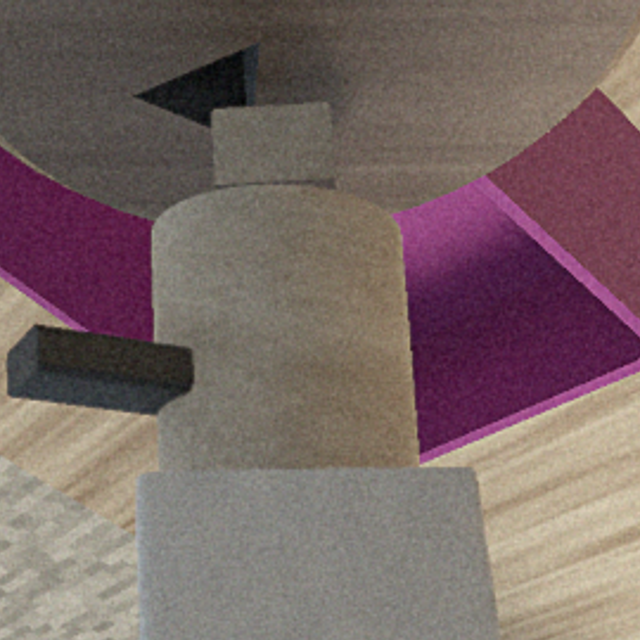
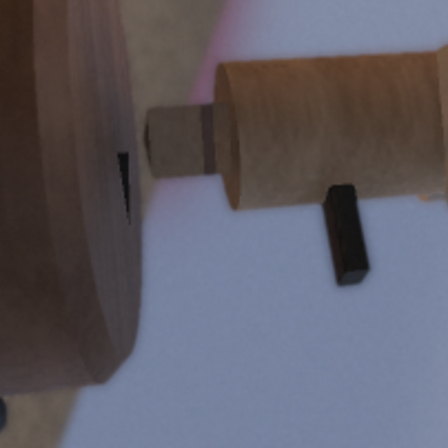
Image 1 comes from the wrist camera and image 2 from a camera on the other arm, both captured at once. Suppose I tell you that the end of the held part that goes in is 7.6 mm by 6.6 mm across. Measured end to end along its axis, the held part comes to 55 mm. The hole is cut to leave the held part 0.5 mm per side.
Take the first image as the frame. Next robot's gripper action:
Swing the held part's back end 12 deg toward the viewer, pivoting on its leading end. Roll it 24 deg anticlockwise, as seen from its back end. Move the held part 3.6 mm to the left. Then guide it straight in.
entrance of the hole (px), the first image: (214, 95)
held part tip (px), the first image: (271, 122)
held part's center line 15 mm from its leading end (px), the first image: (283, 340)
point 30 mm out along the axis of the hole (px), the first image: (244, 499)
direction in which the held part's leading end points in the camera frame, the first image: [-0.05, -0.98, 0.18]
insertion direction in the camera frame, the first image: [-0.06, -0.92, 0.38]
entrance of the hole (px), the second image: (125, 178)
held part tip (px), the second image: (146, 142)
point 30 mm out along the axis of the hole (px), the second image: (412, 154)
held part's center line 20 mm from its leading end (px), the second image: (334, 128)
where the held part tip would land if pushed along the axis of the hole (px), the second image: (122, 143)
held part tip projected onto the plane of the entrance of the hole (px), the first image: (268, 93)

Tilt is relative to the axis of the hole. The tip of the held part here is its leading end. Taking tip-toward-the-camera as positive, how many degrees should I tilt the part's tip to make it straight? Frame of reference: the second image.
-12 degrees

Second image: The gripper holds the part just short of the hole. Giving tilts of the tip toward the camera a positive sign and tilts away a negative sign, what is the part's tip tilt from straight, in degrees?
+12°
